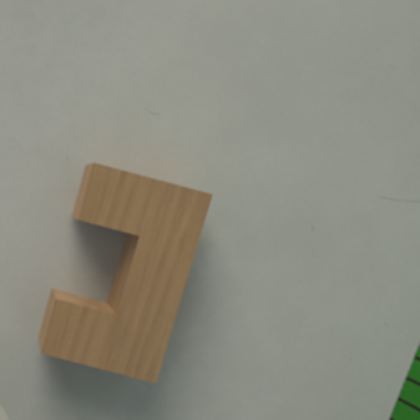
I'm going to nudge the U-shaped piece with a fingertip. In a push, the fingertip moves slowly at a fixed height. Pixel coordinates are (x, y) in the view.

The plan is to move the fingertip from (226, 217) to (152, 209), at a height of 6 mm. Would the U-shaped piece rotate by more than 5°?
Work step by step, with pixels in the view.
In the view, it goes mostly left.
The center of mass is at (126, 272).
The push's line passes above the center of mass.
Pushing left, above the center of mass, turns it counterclockwise.
Answer: Yes
